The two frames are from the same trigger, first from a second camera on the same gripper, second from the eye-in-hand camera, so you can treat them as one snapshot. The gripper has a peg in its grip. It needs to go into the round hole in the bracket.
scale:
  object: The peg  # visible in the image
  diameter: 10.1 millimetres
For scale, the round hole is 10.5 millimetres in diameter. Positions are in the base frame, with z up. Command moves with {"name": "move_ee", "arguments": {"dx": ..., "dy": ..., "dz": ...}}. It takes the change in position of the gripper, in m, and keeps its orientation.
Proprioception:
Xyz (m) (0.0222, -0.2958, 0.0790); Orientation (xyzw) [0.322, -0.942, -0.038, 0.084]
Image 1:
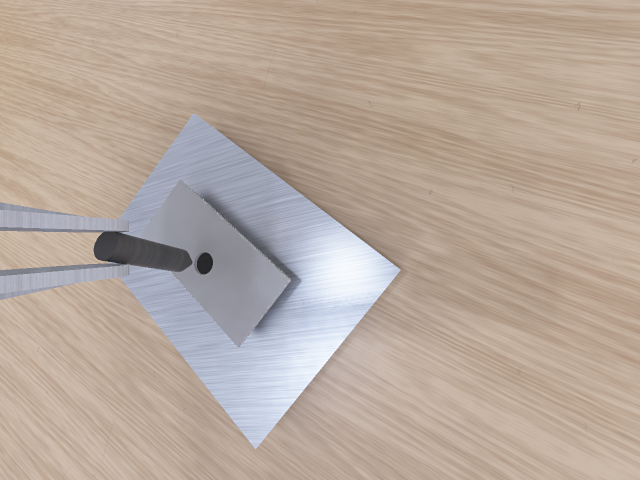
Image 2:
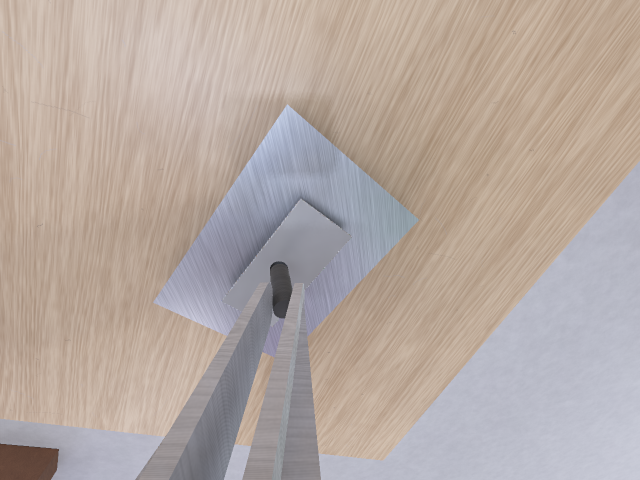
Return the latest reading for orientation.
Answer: [0.322, -0.942, -0.038, 0.084]
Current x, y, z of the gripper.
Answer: (0.0222, -0.2958, 0.0790)
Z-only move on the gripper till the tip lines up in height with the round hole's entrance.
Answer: {"name": "move_ee", "arguments": {"dx": 0.0000, "dy": 0.0000, "dz": -0.0037}}
